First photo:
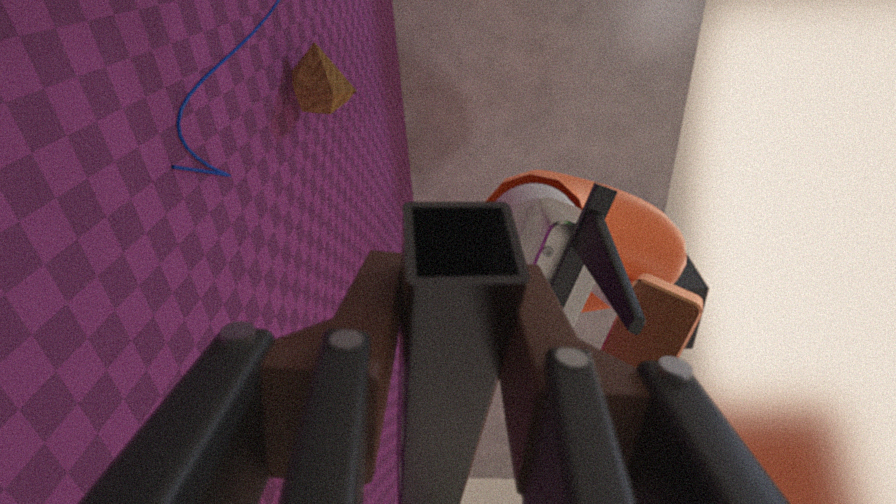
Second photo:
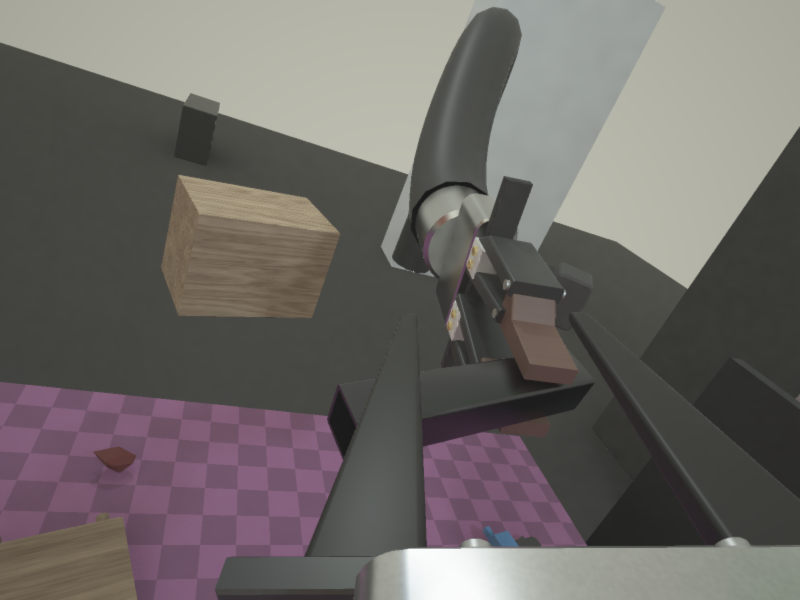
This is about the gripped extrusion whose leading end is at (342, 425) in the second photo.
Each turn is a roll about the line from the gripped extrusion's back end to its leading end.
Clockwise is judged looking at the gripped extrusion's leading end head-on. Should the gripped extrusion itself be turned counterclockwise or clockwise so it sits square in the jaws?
Counterclockwise

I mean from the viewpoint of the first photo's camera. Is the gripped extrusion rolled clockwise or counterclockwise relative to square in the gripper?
Counterclockwise

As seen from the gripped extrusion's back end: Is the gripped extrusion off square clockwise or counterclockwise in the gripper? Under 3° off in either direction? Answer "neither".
Counterclockwise

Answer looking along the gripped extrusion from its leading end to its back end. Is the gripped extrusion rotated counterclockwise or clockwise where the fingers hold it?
Clockwise
